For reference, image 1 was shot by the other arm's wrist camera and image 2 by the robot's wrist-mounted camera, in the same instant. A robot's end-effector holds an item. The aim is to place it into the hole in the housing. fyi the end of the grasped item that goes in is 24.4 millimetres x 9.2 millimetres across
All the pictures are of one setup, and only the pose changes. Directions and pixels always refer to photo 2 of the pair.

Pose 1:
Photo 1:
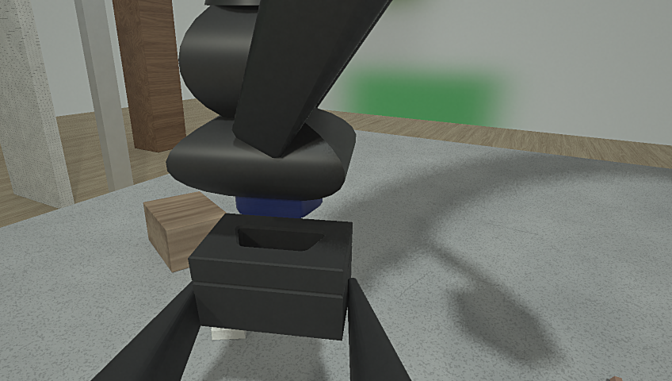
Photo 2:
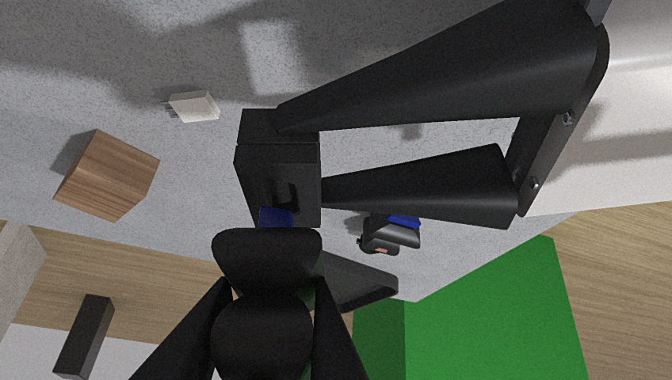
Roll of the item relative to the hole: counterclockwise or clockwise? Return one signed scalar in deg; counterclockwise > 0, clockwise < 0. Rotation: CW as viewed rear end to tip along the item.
0.0
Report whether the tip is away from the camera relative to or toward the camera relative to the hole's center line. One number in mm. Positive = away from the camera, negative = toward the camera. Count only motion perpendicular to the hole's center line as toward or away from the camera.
0.0
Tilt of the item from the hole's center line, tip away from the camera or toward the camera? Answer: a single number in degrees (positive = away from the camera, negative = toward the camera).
0.0

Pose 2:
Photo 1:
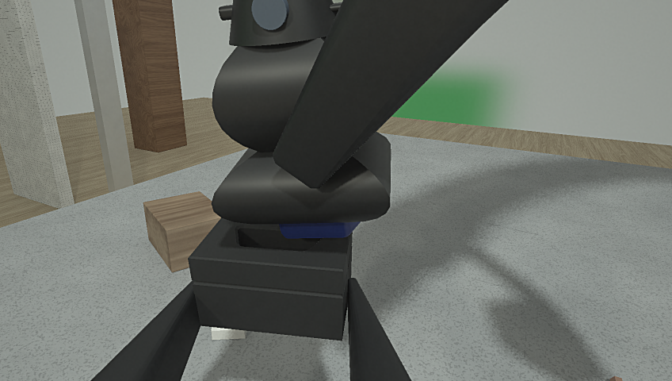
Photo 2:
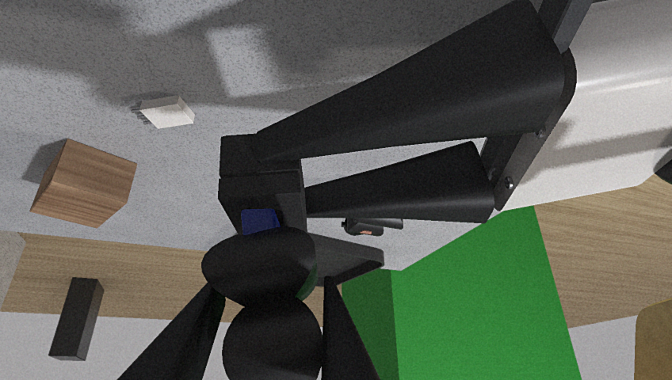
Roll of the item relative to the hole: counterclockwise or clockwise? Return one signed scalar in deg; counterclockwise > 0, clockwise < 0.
0.0
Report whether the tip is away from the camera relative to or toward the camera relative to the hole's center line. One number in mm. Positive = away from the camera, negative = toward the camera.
-11.4
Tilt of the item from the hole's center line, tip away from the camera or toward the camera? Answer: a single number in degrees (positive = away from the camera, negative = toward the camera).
-5.5

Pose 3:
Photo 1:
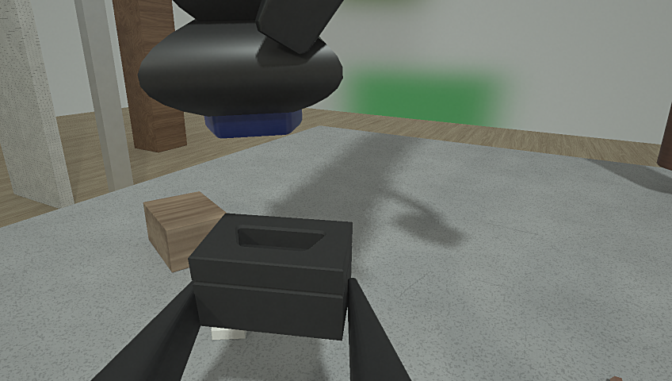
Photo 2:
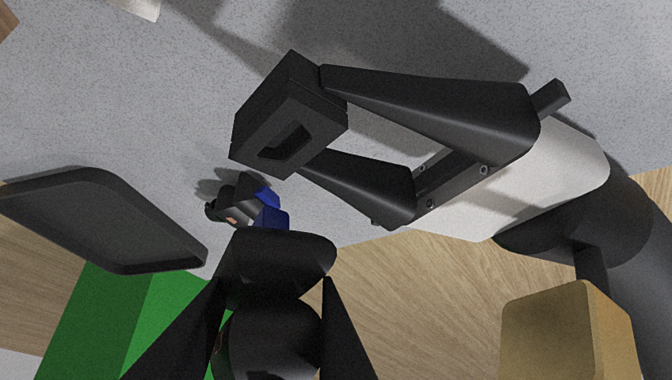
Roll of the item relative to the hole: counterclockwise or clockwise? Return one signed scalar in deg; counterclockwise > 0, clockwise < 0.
16.1
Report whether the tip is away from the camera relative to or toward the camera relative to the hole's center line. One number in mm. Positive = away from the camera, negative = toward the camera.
3.0
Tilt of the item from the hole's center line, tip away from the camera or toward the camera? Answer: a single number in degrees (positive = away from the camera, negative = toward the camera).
-2.1

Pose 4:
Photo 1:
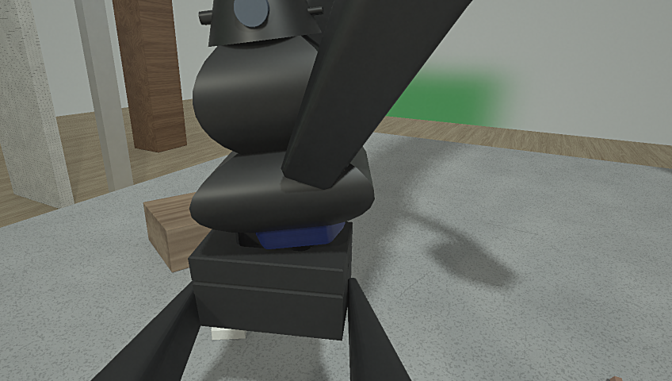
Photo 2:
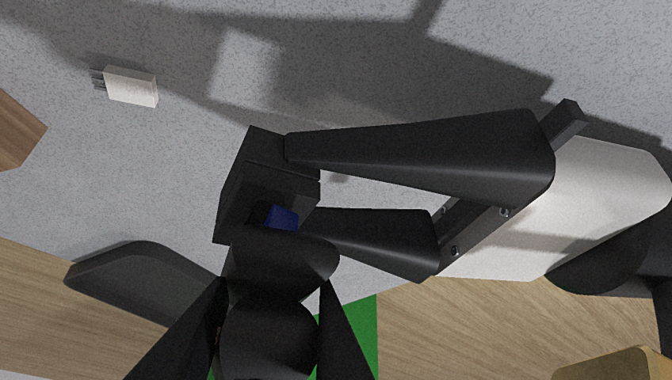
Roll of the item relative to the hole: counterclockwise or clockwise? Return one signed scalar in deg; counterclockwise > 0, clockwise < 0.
6.8
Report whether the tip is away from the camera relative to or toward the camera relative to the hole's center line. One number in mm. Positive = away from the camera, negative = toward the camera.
-5.8
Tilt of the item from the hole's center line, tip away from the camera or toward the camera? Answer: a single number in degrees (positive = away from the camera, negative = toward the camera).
-6.6

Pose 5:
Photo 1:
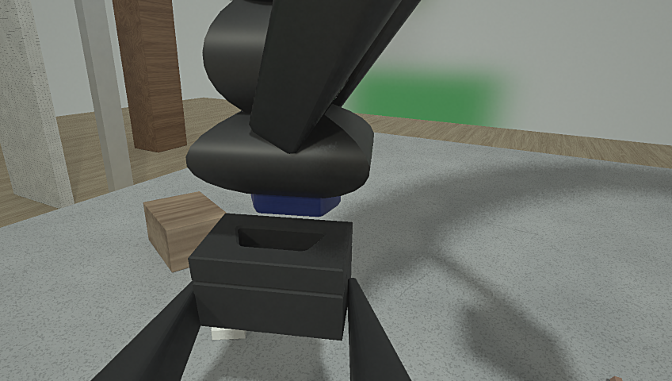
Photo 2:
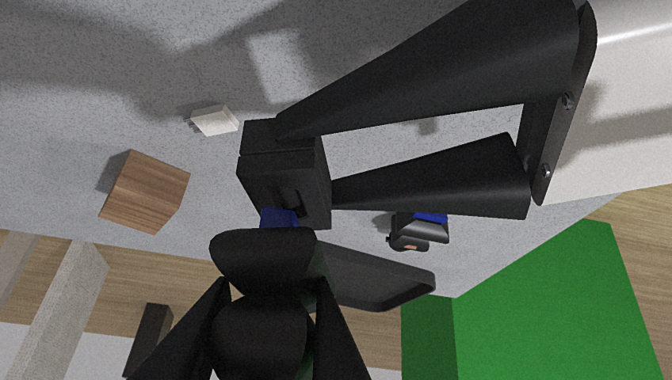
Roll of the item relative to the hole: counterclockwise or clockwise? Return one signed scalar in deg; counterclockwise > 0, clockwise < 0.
0.5
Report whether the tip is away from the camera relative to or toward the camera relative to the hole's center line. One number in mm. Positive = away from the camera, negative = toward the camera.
-5.1
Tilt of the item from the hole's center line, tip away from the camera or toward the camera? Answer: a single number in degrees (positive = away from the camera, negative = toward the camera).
-0.6
